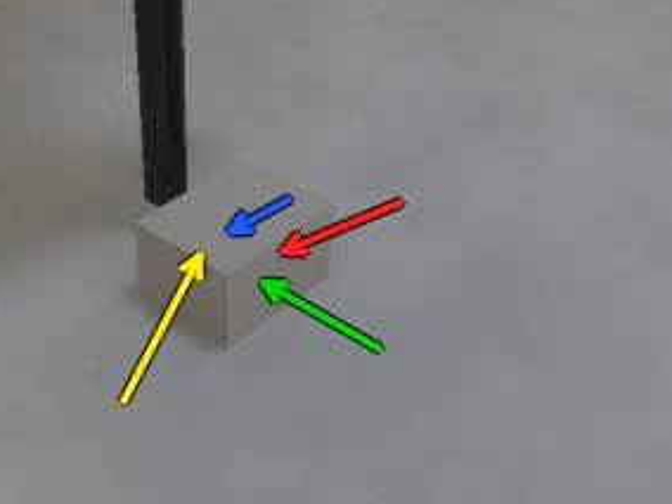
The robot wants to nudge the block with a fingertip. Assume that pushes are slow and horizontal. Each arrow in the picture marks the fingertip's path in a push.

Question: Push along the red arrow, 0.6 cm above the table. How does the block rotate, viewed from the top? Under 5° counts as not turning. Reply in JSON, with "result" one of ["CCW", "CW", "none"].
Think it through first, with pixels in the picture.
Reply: The push goes from (400, 202) to (283, 251).
In the picture, it goes mostly left.
The center of mass is at (235, 250). Projected to the push's height, it's at (235, 271).
The push's line passes through the center of mass.
Pushing left, through the center of mass, slides it with almost no turn.
Answer: {"result": "none"}
